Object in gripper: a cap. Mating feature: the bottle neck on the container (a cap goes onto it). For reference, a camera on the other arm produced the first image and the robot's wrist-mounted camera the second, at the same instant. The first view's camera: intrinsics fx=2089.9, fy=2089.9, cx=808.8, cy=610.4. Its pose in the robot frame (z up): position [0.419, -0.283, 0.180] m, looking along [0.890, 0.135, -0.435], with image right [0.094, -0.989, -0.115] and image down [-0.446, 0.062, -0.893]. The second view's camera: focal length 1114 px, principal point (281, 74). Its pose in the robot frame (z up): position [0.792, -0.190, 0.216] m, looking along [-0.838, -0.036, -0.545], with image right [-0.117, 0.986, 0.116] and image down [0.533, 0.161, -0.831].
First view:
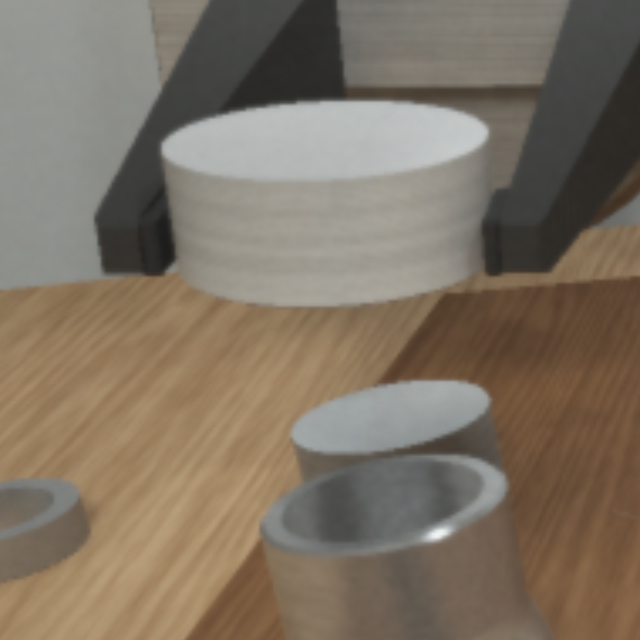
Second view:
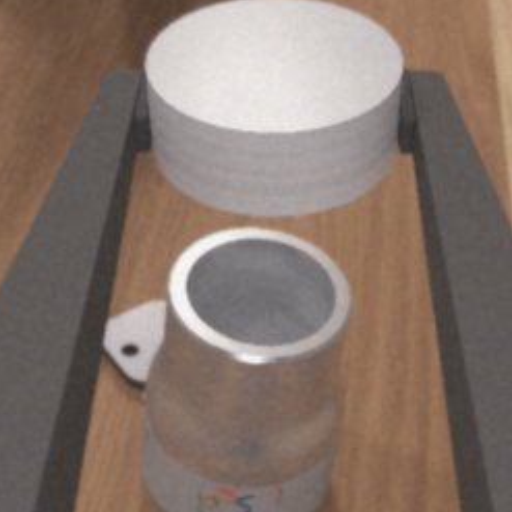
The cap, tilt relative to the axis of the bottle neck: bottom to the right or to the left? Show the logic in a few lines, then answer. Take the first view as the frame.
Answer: Bottom at (339, 259)
10 mm back along its center line: (330, 176)
If it were straight, that would be at (321, 176)
The difference has a component of 9.4 px to the right
At about 8.67 px/mm, that's 9.4 / 8.67 = 1.1 mm
Its back end leans asin(1.1 / 10) = 6° that way, so its bottom points to the left
Final answer: left
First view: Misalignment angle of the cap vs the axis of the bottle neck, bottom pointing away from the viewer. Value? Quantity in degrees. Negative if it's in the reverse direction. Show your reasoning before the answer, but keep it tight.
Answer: If it were straight, the cap would be seen about 76° from end-on
It's seen about 73° from end-on
Its back end leans 76 - 73 = 3° toward the viewer, so its bottom points away from the viewer
Final answer: 3
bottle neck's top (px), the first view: (383, 499)
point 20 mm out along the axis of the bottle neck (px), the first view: (349, 349)
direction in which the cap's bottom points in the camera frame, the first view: [0.00, 0.89, 0.45]
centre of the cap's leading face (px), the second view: (274, 139)
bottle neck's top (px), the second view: (260, 289)
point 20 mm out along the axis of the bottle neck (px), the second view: (274, 197)
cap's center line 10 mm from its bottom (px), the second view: (274, 84)
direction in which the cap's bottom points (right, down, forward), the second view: [0.00, 0.85, 0.53]
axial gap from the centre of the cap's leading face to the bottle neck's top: 31.2 mm
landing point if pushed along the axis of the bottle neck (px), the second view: (253, 288)
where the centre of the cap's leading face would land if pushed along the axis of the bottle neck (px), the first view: (392, 498)
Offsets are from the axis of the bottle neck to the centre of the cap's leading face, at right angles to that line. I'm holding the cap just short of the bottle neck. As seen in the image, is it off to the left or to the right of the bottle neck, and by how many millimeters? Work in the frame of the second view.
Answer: To the left, 1.2 mm
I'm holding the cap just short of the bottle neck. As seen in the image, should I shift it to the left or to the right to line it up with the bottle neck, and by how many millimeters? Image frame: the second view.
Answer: To the right, 1.2 mm
